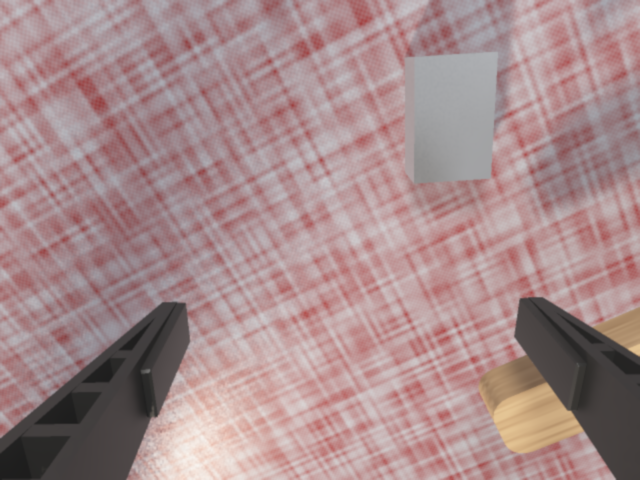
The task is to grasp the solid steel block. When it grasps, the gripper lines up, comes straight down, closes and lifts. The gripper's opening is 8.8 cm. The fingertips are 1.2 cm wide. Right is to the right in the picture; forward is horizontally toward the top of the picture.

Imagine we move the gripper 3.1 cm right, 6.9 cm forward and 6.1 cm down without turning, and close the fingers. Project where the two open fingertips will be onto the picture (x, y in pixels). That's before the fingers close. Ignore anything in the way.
(304, 50) and (564, 47)

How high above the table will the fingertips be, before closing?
0.4 cm

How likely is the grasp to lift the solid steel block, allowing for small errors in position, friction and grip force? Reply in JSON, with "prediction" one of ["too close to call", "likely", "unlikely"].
{"prediction": "too close to call"}

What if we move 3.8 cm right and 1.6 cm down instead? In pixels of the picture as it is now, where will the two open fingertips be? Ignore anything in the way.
(327, 294) and (620, 290)

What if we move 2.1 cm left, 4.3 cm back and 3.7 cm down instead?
(166, 375) and (405, 371)

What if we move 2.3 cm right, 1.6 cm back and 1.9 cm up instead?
(272, 418) and (631, 412)
